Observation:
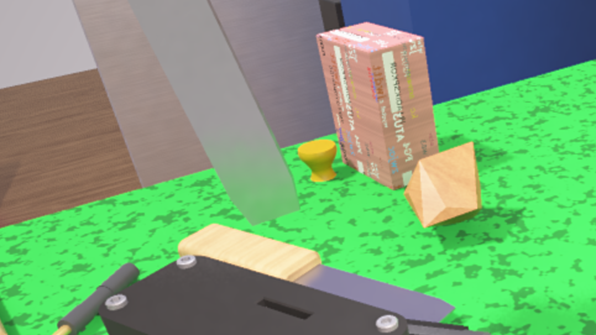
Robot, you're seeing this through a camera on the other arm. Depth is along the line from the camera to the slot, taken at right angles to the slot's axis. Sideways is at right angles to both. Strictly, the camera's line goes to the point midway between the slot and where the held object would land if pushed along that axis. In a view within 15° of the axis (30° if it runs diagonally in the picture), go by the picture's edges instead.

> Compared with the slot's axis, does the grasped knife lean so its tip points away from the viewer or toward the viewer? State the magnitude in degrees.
toward, 14°
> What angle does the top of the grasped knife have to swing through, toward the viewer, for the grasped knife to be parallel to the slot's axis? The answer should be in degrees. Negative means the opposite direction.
14
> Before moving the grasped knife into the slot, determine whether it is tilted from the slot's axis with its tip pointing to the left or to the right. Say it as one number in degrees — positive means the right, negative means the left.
10
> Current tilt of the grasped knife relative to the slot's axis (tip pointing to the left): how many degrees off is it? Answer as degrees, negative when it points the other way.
-10
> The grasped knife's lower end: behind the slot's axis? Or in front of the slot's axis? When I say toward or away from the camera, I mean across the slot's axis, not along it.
behind
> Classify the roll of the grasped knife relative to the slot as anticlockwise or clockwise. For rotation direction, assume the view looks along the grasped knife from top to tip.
anticlockwise
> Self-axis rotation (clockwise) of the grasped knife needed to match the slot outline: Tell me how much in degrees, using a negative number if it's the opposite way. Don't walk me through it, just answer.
30
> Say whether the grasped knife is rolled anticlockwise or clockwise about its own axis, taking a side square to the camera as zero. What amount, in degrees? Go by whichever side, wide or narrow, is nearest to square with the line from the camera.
clockwise, 25°
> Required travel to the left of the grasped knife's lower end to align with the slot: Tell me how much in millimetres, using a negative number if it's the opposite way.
4.4
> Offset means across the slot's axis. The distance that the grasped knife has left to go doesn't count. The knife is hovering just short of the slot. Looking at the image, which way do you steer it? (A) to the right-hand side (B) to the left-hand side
B
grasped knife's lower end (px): [276, 217]
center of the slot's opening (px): [283, 307]
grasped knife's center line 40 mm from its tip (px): [197, 58]
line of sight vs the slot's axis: 59°
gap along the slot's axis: 22.6 mm
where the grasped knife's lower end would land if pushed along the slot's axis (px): [297, 294]
